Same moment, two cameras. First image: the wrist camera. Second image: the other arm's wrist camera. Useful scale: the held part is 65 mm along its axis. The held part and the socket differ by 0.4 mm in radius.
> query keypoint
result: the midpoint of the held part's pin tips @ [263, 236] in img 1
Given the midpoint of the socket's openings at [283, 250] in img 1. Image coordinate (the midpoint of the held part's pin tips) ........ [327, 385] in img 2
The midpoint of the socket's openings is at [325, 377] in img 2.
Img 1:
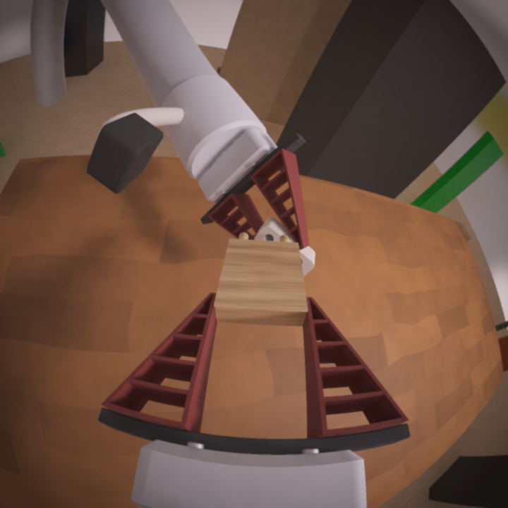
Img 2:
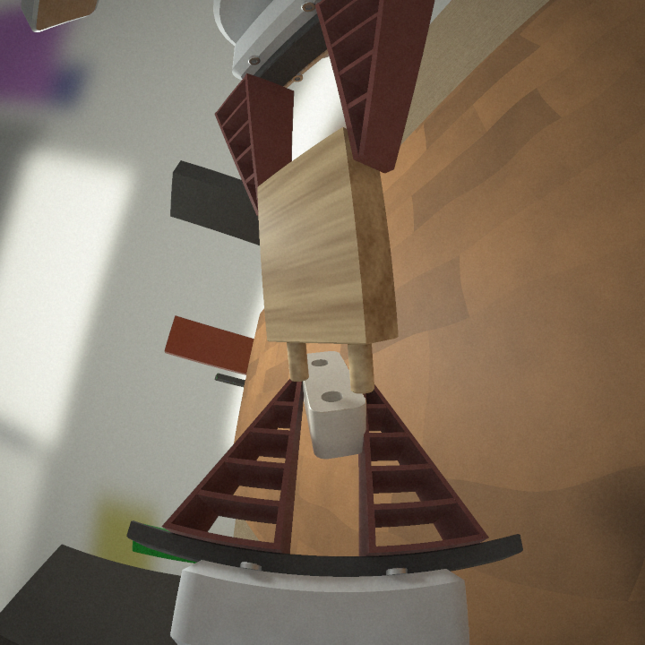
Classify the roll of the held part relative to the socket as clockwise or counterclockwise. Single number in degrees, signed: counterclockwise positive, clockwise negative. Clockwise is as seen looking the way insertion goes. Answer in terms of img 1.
33
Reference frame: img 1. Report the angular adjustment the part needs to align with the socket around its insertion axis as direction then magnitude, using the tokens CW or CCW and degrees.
CW 33
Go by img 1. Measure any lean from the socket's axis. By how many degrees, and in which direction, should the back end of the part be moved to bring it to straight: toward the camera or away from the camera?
5°, toward the camera
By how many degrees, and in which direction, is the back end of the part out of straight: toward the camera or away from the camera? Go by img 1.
5°, away from the camera
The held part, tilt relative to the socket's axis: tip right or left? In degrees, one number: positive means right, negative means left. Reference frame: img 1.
-13
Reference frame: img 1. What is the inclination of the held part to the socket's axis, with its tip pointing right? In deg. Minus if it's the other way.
-13
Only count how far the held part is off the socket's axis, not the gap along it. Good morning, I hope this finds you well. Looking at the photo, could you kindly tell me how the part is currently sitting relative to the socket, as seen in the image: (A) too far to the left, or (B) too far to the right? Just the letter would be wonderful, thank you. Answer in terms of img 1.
A
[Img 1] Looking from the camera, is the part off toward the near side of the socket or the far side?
Near side
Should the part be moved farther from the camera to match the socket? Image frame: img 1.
Yes
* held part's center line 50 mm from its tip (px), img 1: [261, 292]
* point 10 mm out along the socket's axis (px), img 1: [281, 257]
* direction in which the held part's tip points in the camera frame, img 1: [0.06, -0.61, 0.79]
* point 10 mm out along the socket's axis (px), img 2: [323, 350]
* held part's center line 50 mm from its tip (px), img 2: [312, 210]
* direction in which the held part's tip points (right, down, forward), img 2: [0.08, 1.00, 0.03]
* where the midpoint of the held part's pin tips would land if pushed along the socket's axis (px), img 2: [328, 403]
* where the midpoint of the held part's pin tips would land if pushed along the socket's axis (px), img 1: [265, 233]
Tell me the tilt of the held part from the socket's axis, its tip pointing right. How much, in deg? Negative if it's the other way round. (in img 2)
1
